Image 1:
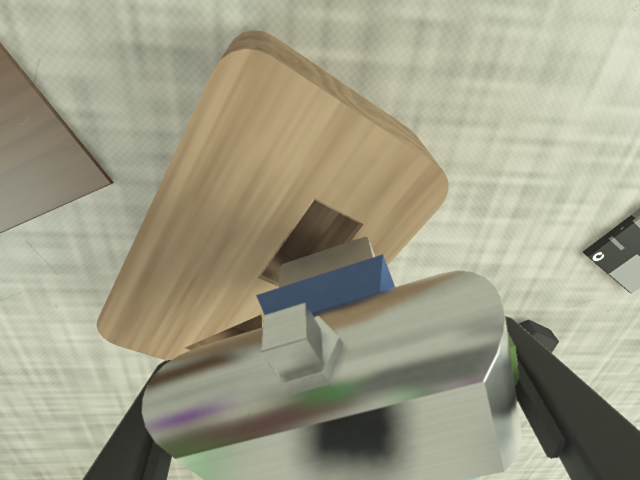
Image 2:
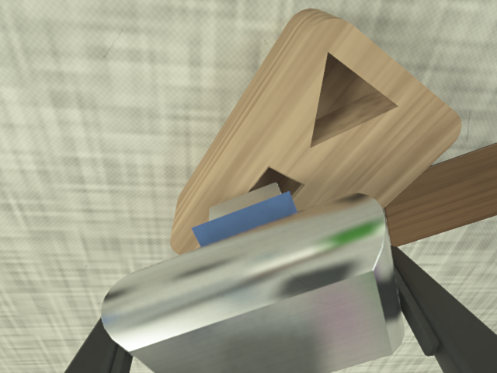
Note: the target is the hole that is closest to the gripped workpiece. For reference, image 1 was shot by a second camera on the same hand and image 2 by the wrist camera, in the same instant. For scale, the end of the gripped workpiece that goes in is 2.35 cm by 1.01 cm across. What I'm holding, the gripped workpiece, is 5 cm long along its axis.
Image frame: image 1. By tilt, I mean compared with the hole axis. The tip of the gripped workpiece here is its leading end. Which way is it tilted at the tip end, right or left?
right

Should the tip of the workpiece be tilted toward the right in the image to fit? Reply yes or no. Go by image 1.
no

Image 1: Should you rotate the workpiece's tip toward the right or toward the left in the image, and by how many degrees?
Toward the left, 2°

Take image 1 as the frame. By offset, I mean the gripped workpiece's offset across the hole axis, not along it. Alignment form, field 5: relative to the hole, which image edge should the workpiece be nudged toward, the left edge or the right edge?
Left edge

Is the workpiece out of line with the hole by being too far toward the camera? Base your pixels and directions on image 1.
No

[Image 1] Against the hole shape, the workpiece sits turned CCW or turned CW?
CW

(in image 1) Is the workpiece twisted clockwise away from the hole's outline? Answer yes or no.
Yes

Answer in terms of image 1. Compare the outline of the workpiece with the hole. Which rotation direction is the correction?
Counterclockwise

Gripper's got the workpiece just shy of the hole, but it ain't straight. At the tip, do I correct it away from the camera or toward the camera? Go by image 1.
Away

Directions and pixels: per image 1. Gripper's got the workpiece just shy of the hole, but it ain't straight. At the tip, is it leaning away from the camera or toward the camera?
Toward

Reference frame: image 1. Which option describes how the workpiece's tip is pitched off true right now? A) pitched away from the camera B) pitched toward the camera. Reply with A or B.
B

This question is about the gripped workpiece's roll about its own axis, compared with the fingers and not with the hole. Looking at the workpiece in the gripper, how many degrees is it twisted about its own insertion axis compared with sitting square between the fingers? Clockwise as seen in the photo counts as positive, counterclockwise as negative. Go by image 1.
-15°
